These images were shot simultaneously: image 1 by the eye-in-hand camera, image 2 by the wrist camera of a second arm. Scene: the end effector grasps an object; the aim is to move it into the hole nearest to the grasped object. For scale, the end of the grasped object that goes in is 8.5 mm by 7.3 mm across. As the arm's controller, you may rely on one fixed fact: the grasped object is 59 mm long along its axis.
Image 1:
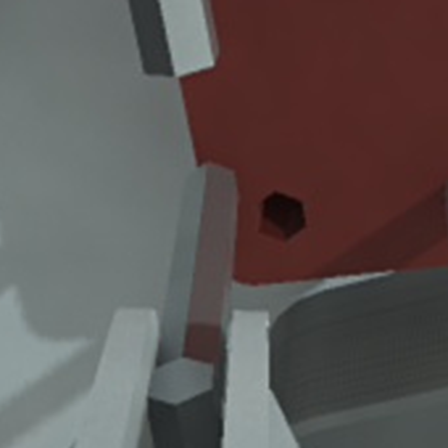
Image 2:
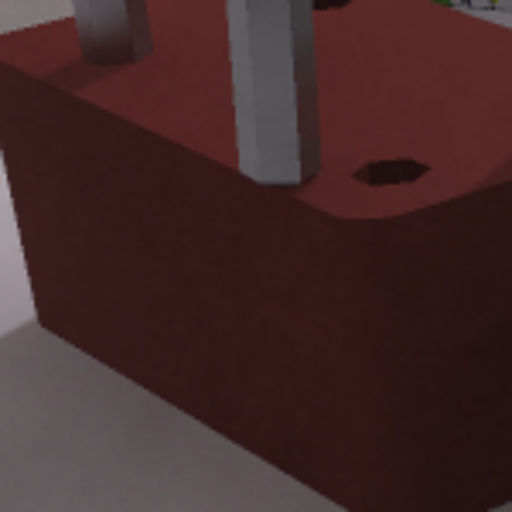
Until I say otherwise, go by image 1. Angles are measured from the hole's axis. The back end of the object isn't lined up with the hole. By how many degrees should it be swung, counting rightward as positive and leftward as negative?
-5°
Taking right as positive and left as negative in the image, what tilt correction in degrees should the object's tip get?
5°
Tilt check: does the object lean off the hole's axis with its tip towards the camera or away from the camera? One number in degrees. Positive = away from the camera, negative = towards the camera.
0
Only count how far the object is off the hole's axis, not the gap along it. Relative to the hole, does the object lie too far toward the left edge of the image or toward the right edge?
It lies too far toward the left edge.
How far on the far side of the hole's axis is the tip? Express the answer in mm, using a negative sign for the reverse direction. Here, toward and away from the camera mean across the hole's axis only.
-3
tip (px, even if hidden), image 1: (212, 185)
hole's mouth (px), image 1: (279, 216)
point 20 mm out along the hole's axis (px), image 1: (268, 282)
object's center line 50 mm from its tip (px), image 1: (188, 383)
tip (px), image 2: (281, 175)
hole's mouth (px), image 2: (390, 172)
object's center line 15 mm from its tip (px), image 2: (271, 29)
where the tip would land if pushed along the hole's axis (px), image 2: (282, 179)
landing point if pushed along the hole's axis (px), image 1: (212, 184)
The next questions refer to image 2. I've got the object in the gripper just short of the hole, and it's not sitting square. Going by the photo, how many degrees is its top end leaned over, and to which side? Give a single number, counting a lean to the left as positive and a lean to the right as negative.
-5°
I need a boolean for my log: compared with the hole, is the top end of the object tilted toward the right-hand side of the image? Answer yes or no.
yes
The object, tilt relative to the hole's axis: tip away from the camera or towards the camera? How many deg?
0°
